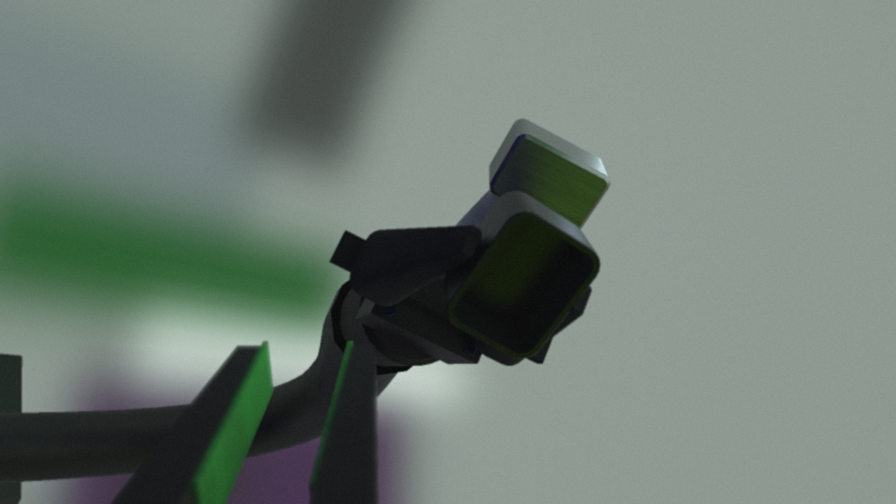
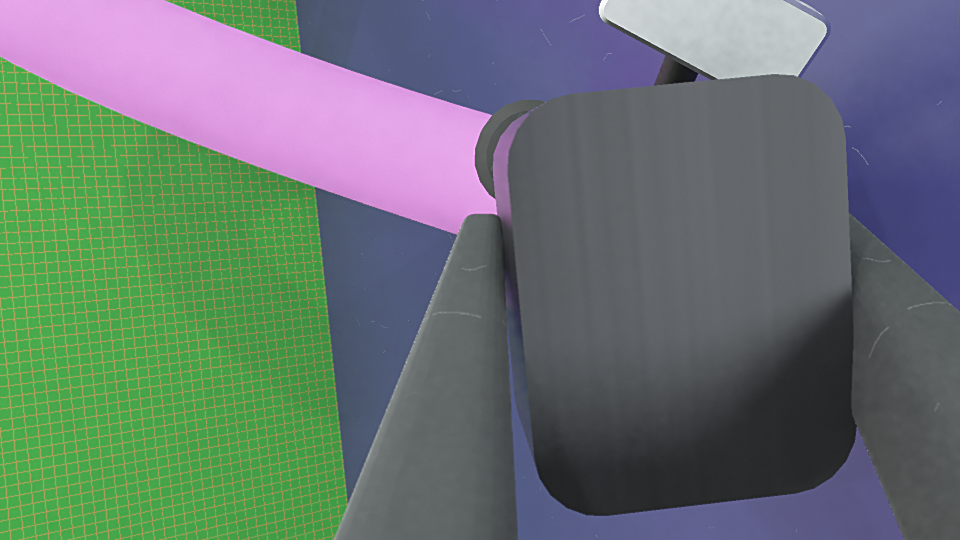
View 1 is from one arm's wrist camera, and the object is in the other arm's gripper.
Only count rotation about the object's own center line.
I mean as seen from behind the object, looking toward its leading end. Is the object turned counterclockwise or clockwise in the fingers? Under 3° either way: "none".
Counterclockwise

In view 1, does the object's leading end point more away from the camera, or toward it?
Toward

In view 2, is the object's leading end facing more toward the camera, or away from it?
Away
